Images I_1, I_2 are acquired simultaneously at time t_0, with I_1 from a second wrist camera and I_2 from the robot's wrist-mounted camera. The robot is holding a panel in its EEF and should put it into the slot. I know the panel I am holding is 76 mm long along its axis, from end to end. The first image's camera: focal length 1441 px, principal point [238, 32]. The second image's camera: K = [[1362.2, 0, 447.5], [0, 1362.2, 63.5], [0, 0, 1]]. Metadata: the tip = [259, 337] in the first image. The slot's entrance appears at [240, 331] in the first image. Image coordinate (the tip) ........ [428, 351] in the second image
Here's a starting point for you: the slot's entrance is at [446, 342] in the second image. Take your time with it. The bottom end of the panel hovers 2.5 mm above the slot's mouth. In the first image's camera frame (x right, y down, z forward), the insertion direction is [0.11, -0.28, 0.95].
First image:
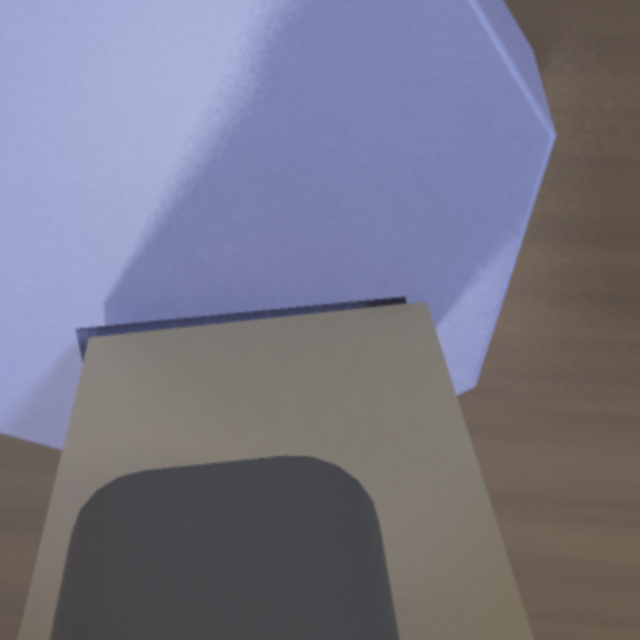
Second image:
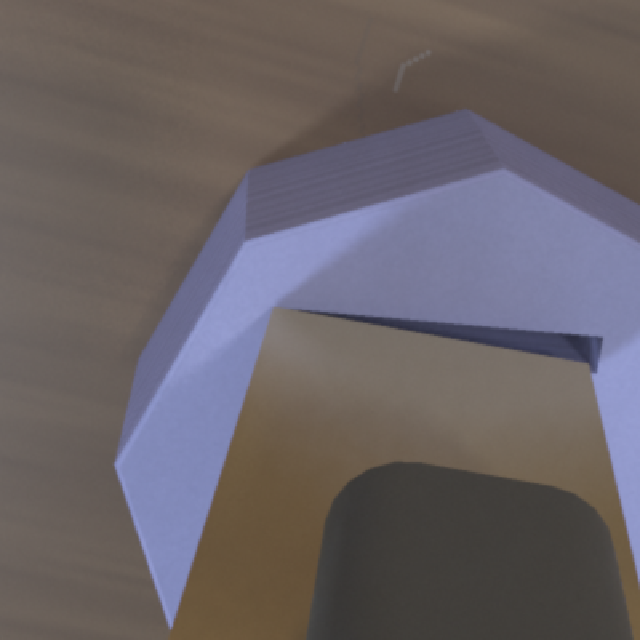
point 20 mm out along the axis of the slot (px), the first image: [218, 428]
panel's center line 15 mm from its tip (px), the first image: [261, 401]
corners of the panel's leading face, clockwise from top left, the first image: [89, 336], [426, 300], [430, 337], [94, 373]
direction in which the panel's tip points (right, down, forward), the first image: [0.00, -0.22, 0.98]
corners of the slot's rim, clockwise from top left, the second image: [290, 308], [603, 336], [596, 374], [285, 347]
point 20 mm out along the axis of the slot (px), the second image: [471, 417]
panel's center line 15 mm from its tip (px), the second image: [426, 412]
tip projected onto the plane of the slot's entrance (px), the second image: [426, 343]
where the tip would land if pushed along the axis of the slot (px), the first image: [261, 326]
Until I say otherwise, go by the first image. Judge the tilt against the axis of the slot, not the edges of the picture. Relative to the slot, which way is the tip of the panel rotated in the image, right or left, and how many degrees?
Left, 6 degrees
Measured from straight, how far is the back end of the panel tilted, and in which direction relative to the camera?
5°, toward the camera
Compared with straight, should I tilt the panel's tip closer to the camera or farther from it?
Closer to the camera.
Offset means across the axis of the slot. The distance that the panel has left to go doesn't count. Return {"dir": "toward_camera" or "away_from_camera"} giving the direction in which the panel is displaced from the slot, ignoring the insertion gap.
{"dir": "toward_camera"}
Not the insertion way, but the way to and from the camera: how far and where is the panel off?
1.2 mm too close to the camera
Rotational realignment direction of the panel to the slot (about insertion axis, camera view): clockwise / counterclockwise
counterclockwise
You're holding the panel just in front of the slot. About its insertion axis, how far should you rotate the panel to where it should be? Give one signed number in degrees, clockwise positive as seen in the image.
-3°
